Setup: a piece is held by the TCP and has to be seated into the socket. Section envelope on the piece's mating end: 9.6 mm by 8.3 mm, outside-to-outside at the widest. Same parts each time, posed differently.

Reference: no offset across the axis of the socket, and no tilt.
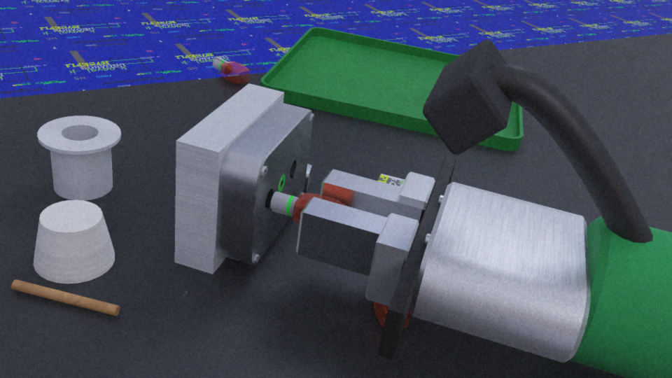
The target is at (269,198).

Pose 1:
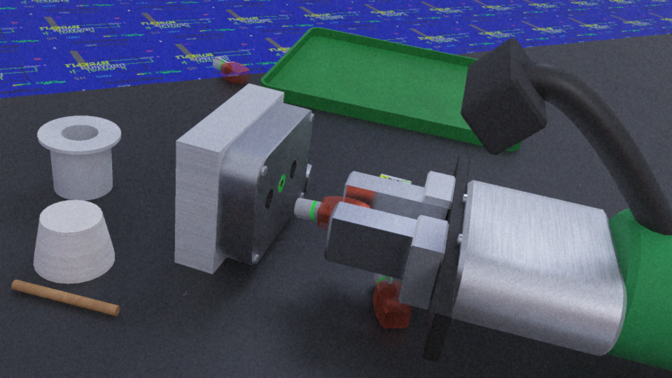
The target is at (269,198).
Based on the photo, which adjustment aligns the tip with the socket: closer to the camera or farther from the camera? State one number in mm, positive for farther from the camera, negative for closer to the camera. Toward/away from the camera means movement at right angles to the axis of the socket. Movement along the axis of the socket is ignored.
0

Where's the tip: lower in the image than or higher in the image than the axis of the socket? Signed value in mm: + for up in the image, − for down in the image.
0

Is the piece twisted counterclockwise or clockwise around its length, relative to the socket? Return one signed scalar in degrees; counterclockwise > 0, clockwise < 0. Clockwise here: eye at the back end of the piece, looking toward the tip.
9

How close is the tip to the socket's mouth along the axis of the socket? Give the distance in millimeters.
14 mm

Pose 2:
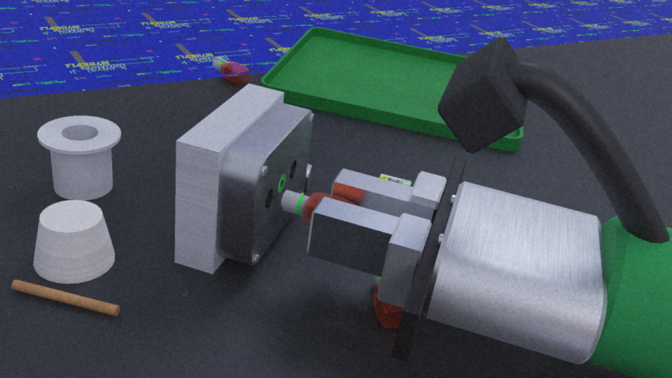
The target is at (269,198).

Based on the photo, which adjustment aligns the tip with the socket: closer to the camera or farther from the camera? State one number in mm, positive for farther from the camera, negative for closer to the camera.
2

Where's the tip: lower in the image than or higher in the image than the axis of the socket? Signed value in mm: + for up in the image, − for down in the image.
2

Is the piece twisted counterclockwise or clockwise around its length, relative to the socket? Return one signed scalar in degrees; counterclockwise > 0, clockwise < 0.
0

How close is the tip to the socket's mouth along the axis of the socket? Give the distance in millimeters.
7 mm

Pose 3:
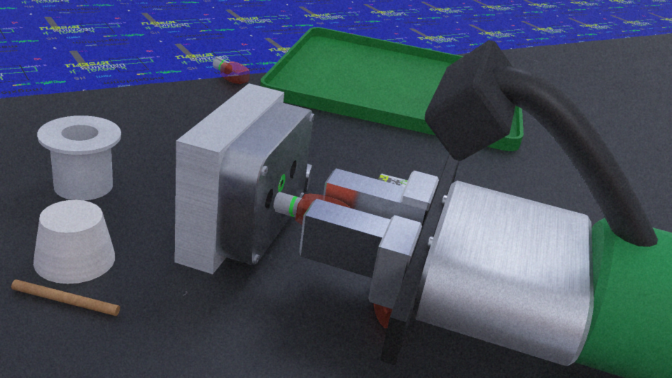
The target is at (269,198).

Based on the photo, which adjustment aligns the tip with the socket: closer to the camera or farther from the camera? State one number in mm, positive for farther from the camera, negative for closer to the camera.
0

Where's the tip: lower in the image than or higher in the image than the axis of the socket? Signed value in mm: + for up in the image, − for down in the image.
0

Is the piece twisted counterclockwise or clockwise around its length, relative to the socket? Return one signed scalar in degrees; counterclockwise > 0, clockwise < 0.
0

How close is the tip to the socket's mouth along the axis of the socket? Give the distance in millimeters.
4 mm

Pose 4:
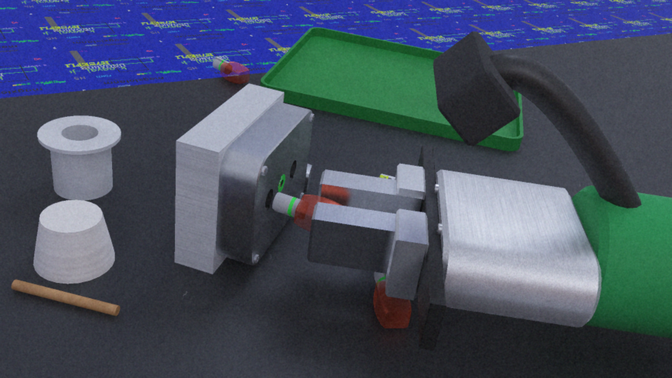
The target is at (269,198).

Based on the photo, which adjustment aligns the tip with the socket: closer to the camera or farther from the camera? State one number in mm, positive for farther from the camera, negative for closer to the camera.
0

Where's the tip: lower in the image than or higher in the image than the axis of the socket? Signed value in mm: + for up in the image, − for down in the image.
0

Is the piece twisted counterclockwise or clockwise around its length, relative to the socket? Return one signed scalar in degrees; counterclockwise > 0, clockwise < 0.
10

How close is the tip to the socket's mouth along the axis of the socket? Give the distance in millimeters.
3 mm

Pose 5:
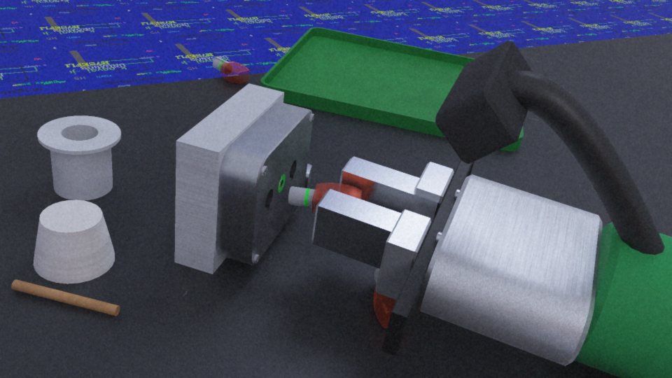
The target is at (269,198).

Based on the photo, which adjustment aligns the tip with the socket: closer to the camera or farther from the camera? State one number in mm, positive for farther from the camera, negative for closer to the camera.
-7

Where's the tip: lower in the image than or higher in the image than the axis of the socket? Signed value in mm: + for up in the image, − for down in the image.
4

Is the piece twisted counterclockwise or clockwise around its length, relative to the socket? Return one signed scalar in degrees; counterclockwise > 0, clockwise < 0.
16

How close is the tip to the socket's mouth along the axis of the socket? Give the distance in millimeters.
7 mm

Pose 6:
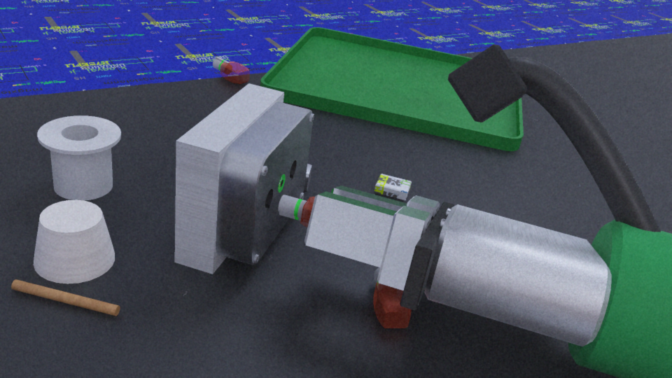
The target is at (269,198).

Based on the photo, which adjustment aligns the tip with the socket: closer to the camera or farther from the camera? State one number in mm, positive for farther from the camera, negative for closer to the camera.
2

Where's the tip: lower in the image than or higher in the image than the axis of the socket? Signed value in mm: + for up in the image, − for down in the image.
-1

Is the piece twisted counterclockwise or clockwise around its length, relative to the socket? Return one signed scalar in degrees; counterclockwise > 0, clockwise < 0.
-5

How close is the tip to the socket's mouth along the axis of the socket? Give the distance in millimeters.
7 mm

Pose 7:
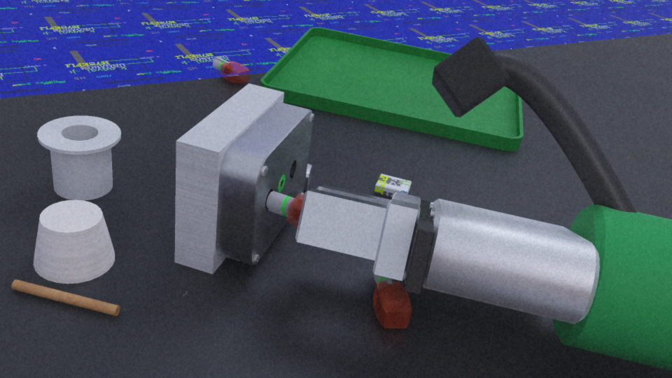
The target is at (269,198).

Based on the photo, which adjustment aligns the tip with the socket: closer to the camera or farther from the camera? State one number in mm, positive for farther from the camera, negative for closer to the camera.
0

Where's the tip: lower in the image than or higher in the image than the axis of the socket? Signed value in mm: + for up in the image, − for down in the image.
0

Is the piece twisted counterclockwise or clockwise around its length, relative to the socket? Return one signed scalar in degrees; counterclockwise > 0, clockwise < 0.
-2

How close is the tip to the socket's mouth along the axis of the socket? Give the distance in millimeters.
1 mm
